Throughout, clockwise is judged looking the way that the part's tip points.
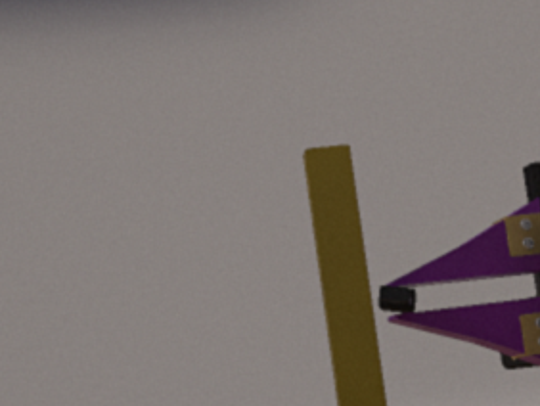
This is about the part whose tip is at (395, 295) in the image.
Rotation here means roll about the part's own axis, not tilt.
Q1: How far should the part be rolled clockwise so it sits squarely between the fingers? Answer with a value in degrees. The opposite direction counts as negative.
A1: 15

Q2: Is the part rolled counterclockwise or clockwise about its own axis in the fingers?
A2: Counterclockwise
